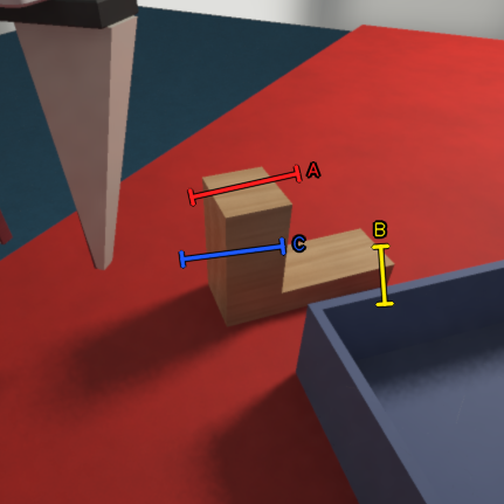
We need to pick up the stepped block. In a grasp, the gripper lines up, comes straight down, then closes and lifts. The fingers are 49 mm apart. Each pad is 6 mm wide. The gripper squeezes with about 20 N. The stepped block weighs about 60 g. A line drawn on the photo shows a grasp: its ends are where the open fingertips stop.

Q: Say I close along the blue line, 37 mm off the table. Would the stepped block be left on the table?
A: No.
